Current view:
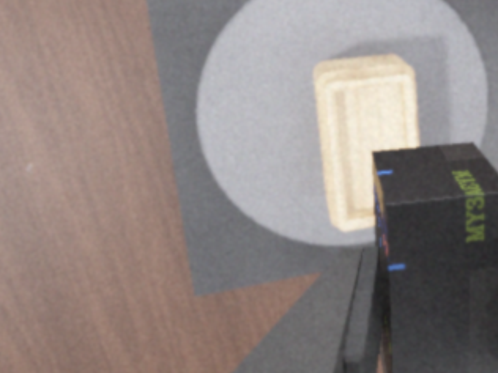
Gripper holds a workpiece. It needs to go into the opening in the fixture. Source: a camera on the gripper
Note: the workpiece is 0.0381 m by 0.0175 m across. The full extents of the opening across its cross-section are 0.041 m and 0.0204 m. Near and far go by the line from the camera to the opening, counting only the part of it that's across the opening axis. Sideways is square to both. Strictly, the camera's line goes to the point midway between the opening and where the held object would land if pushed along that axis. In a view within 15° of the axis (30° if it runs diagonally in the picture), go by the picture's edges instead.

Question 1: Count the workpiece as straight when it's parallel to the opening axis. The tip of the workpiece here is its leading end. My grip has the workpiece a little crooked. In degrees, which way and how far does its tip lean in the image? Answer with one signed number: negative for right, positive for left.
-3°
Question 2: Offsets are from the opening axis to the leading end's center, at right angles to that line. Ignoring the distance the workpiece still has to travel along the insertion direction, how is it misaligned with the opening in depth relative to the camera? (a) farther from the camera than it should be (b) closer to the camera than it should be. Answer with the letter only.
b
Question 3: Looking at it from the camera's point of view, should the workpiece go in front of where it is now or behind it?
behind
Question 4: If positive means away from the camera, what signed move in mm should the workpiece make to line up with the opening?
+7.8 mm
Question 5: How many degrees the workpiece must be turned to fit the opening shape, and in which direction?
2° counterclockwise
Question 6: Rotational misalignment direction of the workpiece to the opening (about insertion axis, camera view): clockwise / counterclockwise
clockwise
